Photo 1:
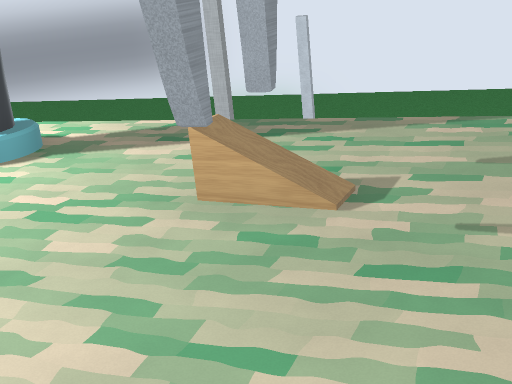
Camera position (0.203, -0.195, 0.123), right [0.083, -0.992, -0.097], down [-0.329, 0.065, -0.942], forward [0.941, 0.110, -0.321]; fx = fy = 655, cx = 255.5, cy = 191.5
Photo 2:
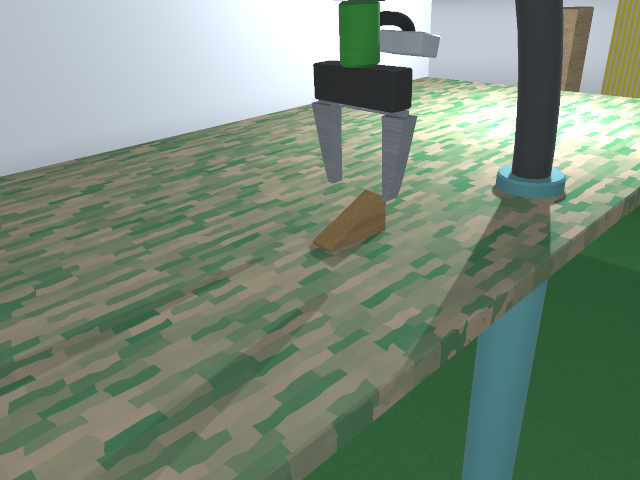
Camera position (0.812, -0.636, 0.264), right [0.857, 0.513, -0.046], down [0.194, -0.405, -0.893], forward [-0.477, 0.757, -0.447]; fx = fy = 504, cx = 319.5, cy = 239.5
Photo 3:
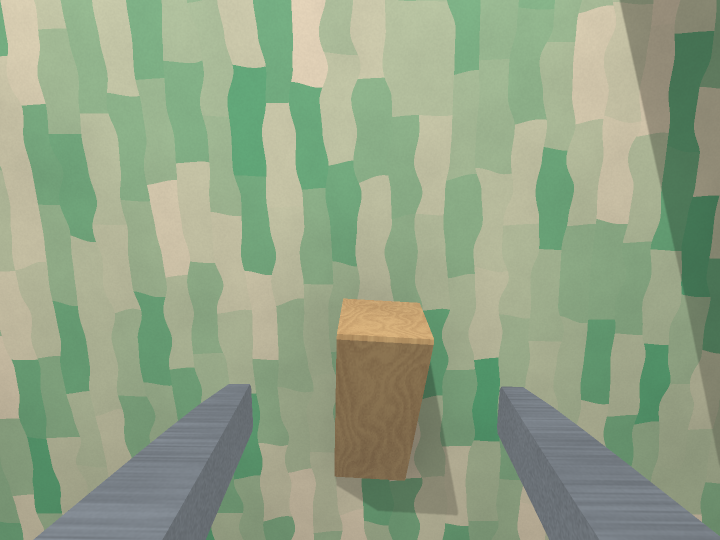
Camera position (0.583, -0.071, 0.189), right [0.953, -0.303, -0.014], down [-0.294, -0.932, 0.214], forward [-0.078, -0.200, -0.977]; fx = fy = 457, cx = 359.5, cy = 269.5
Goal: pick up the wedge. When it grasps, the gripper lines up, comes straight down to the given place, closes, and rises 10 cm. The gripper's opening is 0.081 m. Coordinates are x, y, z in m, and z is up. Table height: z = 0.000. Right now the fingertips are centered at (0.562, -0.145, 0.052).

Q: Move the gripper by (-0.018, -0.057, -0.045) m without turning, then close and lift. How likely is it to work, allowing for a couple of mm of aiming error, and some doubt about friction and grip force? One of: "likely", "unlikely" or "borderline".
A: borderline

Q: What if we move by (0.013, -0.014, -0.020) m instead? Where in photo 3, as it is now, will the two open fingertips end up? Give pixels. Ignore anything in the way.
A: (310, 400) and (526, 402)

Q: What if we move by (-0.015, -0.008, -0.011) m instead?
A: (229, 420) and (454, 422)

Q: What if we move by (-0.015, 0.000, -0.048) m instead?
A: (247, 359) and (433, 360)

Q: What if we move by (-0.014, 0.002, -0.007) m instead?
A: (216, 402) and (450, 404)

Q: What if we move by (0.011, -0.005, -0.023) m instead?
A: (299, 379) and (513, 381)

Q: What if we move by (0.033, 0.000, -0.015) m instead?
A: (347, 360) and (576, 362)
